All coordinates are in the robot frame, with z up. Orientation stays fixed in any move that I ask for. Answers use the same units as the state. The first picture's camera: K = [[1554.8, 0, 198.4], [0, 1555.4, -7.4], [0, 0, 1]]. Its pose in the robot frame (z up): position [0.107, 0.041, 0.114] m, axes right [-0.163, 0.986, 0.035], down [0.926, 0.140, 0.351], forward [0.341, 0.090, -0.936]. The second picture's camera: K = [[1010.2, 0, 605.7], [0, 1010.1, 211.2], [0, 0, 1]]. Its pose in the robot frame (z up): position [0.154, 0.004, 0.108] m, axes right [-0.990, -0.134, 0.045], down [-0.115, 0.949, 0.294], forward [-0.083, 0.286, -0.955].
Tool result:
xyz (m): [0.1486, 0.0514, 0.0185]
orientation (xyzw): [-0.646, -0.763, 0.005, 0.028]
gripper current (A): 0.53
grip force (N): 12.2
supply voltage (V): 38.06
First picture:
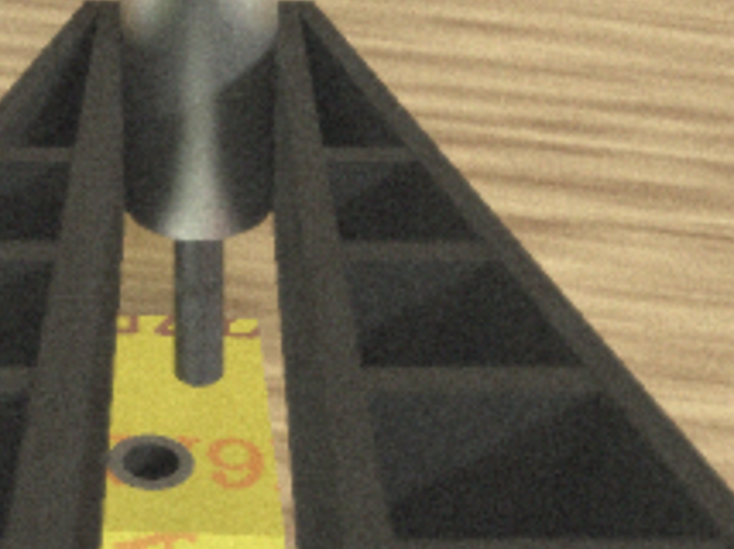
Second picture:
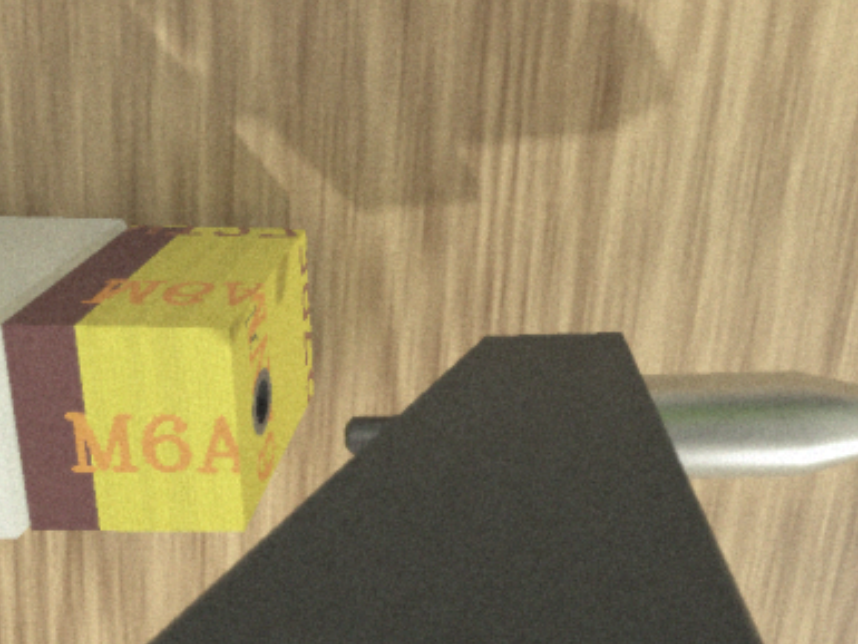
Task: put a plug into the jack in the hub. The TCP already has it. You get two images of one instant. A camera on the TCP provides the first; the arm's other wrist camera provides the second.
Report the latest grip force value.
12.2 N

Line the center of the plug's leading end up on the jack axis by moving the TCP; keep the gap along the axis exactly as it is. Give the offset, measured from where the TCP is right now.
[0.0003, -0.0028, -0.0011]

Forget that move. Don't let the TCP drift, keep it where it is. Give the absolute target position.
[0.1486, 0.0514, 0.0185]
